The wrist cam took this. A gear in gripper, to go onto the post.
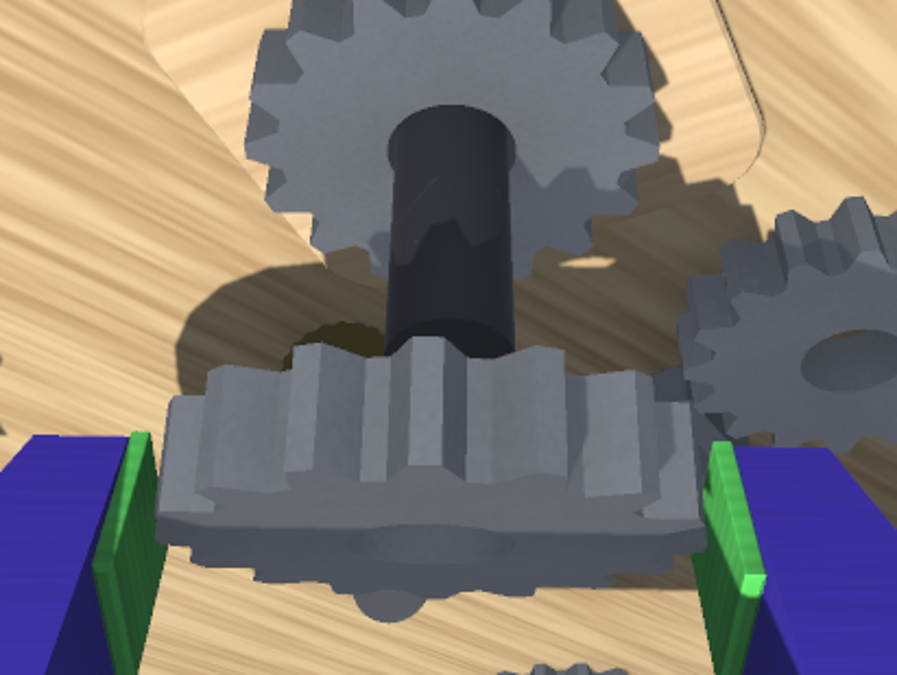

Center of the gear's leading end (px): [432, 437]
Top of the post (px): [449, 359]
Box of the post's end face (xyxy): [384, 318, 515, 397]
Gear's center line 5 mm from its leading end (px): [431, 493]
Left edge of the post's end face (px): [383, 358]
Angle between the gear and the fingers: 27°
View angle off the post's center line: 53°
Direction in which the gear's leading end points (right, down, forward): [0.01, -0.87, 0.49]
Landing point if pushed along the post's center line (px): [434, 342]

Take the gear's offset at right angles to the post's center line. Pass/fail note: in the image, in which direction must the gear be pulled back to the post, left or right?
Right

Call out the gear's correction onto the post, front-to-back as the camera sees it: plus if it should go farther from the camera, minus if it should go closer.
+2.6 mm

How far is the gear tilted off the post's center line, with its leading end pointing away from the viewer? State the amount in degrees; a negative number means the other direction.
-15
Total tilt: 15°
